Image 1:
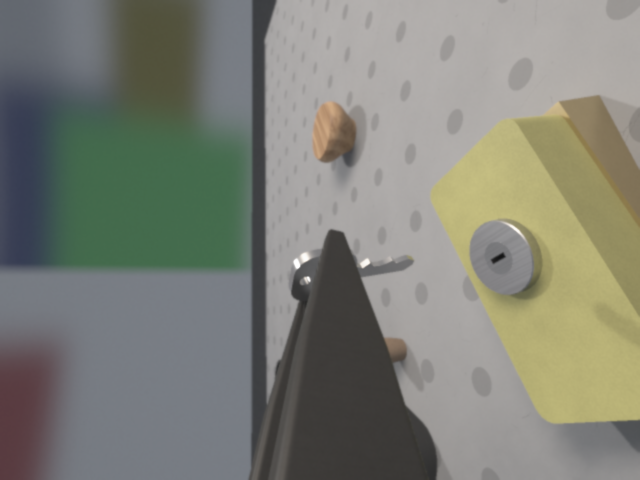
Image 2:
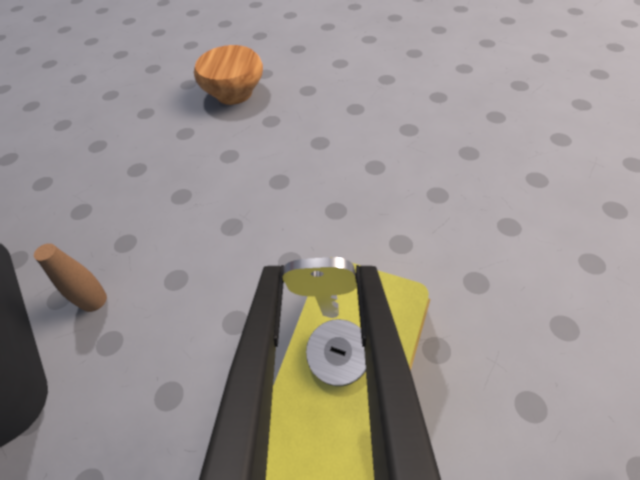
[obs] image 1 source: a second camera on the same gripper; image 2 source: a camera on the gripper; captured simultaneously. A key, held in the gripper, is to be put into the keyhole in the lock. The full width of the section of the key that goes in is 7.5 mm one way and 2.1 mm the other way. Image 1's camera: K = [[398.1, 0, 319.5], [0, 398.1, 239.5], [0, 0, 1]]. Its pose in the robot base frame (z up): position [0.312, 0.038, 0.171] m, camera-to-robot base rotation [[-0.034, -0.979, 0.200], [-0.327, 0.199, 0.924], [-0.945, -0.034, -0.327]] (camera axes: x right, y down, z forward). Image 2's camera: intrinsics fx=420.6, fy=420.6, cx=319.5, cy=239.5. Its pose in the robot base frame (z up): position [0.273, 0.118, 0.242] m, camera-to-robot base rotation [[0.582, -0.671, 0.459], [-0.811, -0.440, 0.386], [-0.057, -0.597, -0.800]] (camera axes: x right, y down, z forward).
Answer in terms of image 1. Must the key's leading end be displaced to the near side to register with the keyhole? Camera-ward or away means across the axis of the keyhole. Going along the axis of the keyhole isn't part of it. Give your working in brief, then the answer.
Tip at (412,260), keyhole at (498,258)
Gap along the axis ≈ 39.6 mm
Pushed straight in, it lands at (487,240)
Its miss has a component of 4.3 px to the far side
Scale that way ≈ 1.93 px/mm
Offset = 4.3 / 1.93 = 2.2 mm
Answer: yes
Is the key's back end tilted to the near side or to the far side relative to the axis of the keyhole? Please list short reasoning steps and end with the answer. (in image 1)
Tip at (412,260)
30 mm back along its center line: (338,272)
If it were straight, that would be at (342,279)
The difference has a component of 2.1 px to the far side
At about 1.3 px/mm, that's 2.1 / 1.3 = 1.6 mm
Its back end leans asin(1.6 / 30) = 3° that way, so its tip points to the near side
Answer: far side
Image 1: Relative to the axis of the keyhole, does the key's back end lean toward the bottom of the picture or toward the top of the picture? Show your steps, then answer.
Tip at (412,260)
30 mm back along its center line: (338,272)
If it were straight, that would be at (342,279)
The difference has a component of 7.8 px toward the top of the picture
At about 2.92 px/mm, that's 7.8 / 2.92 = 2.7 mm
Its back end leans asin(2.7 / 30) = 5° that way, so its tip points toward the bottom of the picture
Answer: up
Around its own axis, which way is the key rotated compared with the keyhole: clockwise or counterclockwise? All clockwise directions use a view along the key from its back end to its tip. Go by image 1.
counterclockwise
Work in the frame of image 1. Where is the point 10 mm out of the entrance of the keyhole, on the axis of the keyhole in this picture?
(480,263)
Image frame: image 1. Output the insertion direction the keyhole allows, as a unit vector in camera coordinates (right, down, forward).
[0.89, -0.19, 0.42]
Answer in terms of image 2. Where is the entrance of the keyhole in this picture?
(337,351)
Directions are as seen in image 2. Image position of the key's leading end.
(333,315)
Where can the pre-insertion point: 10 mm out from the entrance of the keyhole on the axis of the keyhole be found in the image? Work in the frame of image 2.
(335,347)
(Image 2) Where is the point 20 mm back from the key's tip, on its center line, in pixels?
(326,296)
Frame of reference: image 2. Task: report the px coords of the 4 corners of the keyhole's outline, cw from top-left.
(331,346), (346,351), (344,356), (329,350)
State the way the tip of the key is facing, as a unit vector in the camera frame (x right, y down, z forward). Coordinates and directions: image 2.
[0.14, 0.49, 0.86]
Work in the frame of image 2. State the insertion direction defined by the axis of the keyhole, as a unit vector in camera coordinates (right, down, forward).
[0.15, 0.39, 0.91]
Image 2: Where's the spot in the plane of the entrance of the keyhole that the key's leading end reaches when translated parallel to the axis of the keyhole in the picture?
(342,334)
